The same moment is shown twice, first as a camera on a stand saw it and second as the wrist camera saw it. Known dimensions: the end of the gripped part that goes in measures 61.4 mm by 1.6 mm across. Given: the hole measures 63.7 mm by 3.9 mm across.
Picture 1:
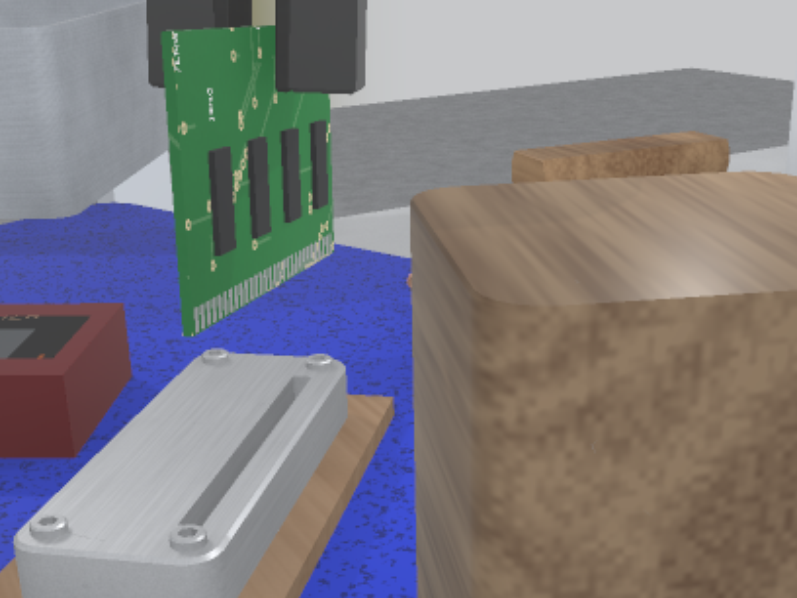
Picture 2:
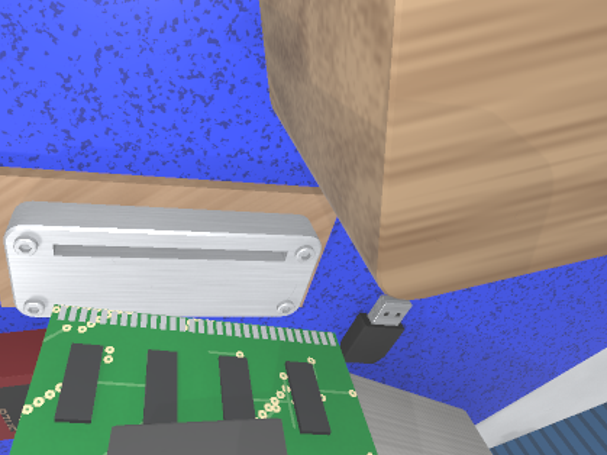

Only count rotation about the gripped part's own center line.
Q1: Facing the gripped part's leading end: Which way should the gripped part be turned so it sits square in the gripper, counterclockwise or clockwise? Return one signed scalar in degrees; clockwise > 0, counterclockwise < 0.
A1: 14
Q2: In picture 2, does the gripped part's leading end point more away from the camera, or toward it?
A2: away
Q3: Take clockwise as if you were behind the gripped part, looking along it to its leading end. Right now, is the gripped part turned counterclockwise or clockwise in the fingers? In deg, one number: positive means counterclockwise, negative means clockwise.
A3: -14
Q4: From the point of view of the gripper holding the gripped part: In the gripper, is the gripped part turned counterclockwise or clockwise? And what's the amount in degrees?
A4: 14° clockwise
